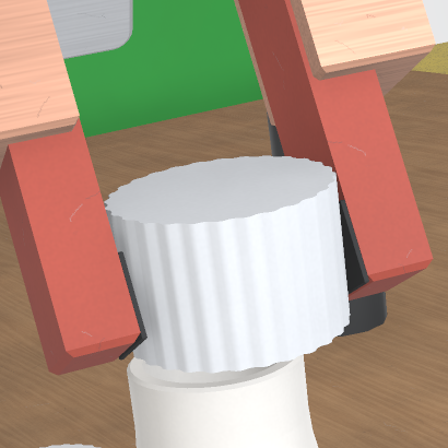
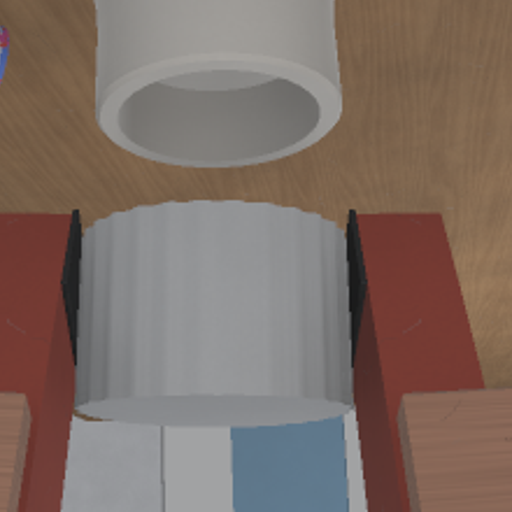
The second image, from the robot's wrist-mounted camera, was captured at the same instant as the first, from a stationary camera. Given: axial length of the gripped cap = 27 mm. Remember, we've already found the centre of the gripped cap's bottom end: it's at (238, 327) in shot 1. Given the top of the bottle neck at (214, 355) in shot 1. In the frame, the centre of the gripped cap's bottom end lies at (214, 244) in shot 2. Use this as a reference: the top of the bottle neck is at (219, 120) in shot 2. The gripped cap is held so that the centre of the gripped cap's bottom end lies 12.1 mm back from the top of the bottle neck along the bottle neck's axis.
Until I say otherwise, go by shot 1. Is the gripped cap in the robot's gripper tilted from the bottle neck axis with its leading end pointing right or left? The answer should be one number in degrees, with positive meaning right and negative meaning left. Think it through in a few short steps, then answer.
Leading end at (238, 327)
20 mm back along its center line: (224, 225)
If it were straight, that would be at (226, 223)
The difference has a component of 1.9 px left
At about 5.5 px/mm, that's 1.9 / 5.5 = 0.3 mm
Its back end leans asin(0.3 / 20) = 1° that way, so its leading end points right
So: 1
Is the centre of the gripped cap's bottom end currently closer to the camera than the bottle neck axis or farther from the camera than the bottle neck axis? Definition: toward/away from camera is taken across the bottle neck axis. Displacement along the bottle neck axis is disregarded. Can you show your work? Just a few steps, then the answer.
Shot 1: leading end at (238, 327), bottle neck at (214, 355)
Shot 2: leading end at (214, 244), bottle neck at (219, 120)
Let g be the gap along the axis, d the offset away from shot 1's camera, and s the offset to the right in shot 1
s ≈ 5.2 mm
In shot 1 it looks 4.8 mm out along the axis: 0.94 g + 0.34 d = 4.8
In shot 2 it looks 19.7 mm out along the axis: 0.9 g - 0.42 d + 0.15 s = 19.7
Solving: g = 12.1 mm, d = -19.2 mm
So: Closer
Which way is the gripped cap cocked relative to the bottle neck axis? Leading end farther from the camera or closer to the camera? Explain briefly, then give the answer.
Leading end at (238, 327)
20 mm back along its center line: (224, 225)
If it were straight, that would be at (226, 223)
The difference has a component of 1.1 px closer to the camera
At about 1.39 px/mm, that's 1.1 / 1.39 = 0.8 mm
Its back end leans asin(0.8 / 20) = 2° that way, so its leading end points farther from the camera
So: Farther
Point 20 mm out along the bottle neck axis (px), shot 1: (202, 261)
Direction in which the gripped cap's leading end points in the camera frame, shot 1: [0.13, 0.92, 0.37]
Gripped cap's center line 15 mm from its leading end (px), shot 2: (214, 336)
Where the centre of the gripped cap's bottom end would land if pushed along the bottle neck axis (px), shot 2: (212, 174)
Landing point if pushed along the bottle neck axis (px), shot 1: (245, 387)
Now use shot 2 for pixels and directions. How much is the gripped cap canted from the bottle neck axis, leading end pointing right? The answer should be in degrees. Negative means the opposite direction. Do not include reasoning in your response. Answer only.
2
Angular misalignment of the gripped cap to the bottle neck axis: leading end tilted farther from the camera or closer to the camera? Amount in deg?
2 deg closer
